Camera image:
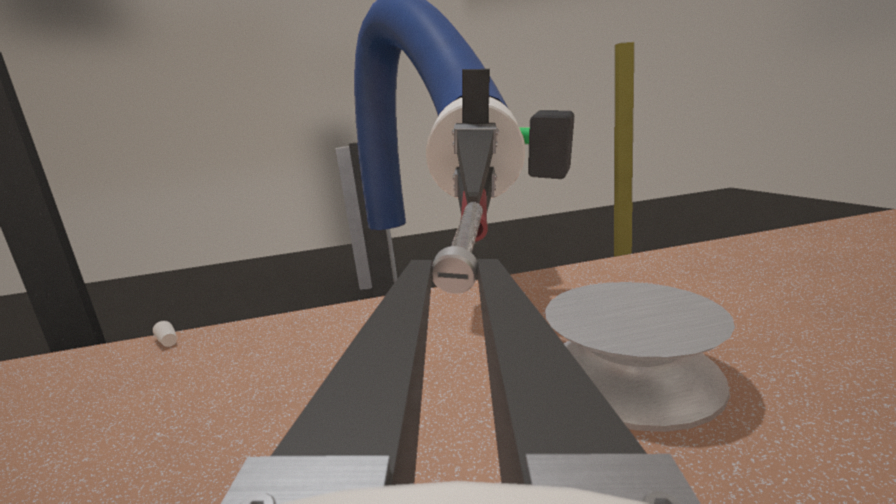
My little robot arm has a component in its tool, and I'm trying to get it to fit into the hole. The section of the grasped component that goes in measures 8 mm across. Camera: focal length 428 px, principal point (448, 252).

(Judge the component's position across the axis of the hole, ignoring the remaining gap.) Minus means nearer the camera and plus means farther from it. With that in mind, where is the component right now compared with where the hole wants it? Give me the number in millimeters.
-10.4 mm
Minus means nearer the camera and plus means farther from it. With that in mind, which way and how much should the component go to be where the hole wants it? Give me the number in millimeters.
+10.4 mm
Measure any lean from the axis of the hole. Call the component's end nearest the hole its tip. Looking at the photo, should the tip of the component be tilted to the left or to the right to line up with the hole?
To the left.
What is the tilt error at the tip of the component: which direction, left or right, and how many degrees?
Right, 6°
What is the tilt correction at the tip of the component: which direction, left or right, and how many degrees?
Left, 6°
